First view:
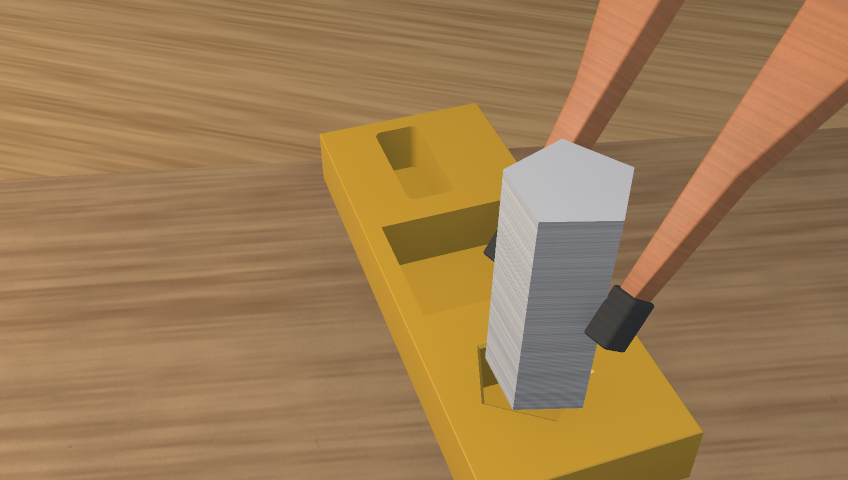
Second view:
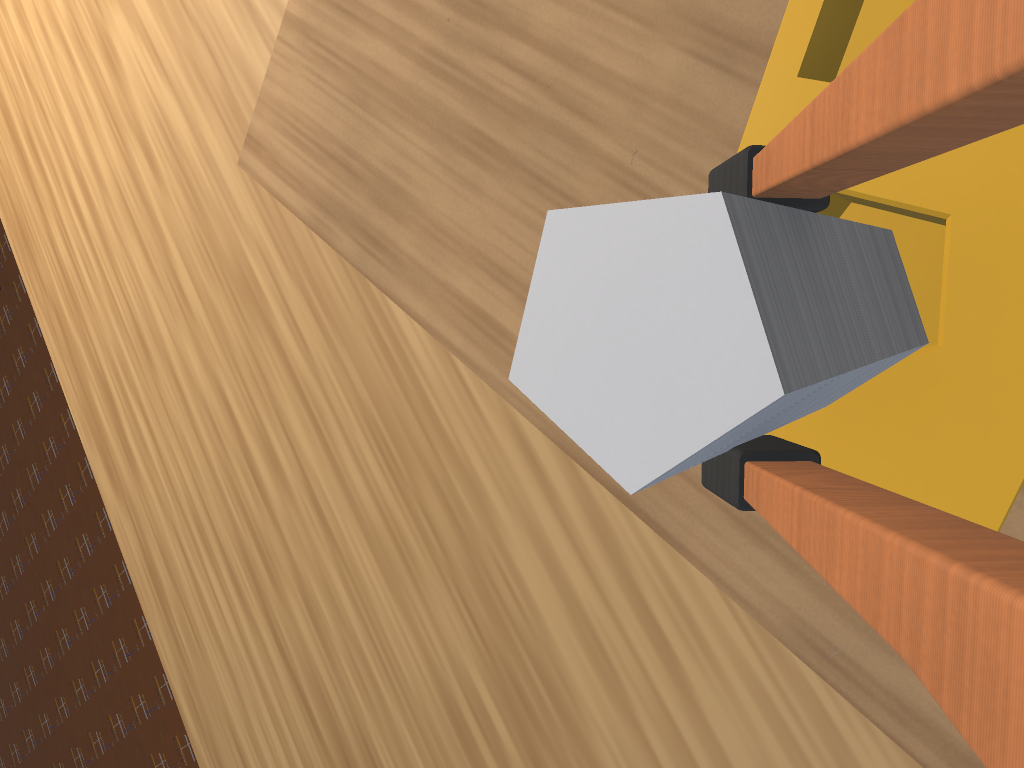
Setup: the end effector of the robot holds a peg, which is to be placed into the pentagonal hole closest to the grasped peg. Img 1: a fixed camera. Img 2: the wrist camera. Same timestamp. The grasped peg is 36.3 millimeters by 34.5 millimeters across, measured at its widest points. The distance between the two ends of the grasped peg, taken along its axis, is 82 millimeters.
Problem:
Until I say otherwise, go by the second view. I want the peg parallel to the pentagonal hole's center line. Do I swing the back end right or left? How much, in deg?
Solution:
Right, 1°
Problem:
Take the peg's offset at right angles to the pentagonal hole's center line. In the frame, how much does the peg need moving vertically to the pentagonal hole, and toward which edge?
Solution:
6.2 mm, toward the top edge
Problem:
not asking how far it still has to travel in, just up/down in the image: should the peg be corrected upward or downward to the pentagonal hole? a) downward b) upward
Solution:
b
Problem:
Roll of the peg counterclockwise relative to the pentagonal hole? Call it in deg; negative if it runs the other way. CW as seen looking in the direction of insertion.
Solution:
19
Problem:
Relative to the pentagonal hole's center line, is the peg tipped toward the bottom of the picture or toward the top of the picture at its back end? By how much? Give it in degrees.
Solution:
Down, 2°
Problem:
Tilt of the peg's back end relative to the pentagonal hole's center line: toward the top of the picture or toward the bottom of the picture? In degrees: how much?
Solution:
Down, 2°
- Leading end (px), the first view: (541, 370)
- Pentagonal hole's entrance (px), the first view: (531, 372)
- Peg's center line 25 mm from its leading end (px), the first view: (549, 320)
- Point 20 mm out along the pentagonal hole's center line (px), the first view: (535, 333)
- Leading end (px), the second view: (828, 312)
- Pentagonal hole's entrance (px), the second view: (850, 282)
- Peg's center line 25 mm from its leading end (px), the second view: (787, 317)
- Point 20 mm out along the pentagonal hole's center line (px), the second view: (823, 278)
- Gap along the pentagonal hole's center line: 8.4 mm
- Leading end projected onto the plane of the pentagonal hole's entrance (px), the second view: (839, 312)
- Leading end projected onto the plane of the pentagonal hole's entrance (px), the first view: (539, 386)
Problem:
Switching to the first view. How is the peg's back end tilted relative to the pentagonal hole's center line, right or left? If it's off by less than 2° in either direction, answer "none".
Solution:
none
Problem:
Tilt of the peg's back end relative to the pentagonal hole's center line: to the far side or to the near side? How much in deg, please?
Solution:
Near side, 2°
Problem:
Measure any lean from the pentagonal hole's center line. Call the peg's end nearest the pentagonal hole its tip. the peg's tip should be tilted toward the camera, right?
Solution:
yes
